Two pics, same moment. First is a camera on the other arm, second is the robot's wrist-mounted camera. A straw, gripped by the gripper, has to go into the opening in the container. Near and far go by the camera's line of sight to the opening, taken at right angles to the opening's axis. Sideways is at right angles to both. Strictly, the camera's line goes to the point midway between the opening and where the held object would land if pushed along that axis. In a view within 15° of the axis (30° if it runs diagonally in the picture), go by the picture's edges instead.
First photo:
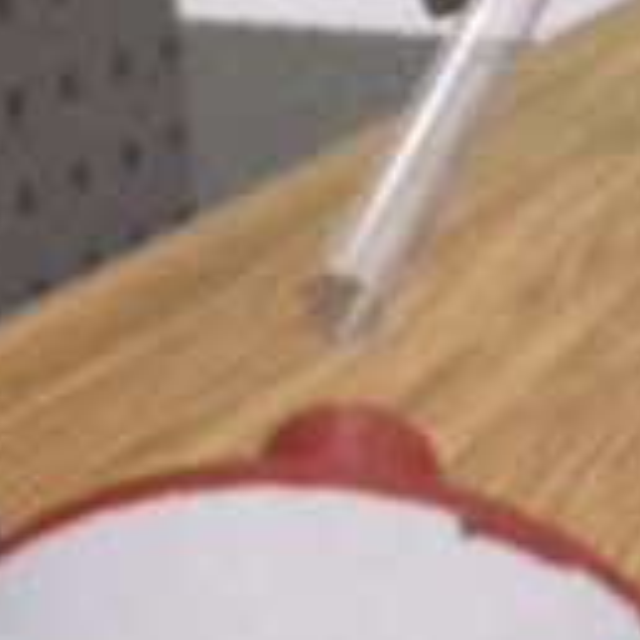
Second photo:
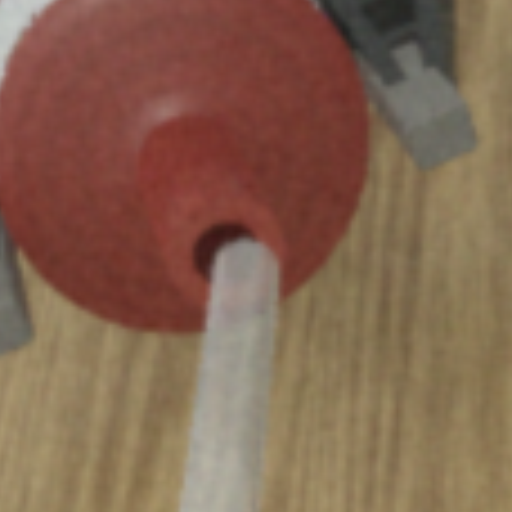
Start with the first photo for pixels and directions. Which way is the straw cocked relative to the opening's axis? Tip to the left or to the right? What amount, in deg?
left, 13.3°

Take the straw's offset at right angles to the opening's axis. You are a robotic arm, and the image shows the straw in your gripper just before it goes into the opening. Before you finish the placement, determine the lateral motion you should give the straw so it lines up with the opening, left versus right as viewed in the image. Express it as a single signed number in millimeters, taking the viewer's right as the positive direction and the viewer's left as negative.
+2.5 mm

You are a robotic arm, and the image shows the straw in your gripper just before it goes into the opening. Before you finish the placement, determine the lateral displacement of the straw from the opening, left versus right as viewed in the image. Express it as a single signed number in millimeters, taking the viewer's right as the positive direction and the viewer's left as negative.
-2.5 mm

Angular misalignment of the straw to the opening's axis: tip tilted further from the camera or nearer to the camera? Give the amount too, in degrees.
further, 4.7°

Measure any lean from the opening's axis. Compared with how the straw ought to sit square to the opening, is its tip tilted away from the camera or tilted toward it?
Away from the camera

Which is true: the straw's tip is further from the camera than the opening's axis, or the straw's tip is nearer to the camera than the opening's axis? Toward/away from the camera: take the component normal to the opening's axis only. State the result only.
nearer

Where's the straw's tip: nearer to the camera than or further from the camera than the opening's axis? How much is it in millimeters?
nearer, 5.1 mm
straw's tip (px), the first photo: [341, 309]
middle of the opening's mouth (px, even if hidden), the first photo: [349, 478]
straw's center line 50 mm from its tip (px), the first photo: [481, 51]
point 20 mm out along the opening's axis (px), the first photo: [364, 345]
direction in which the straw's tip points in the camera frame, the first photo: [-0.25, 0.67, -0.70]
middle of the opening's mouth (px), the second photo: [226, 254]
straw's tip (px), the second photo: [247, 270]
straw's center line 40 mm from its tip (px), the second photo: [227, 452]
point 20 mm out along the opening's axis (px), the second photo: [255, 321]
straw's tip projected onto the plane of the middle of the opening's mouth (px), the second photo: [221, 213]
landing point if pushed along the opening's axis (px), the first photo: [325, 425]
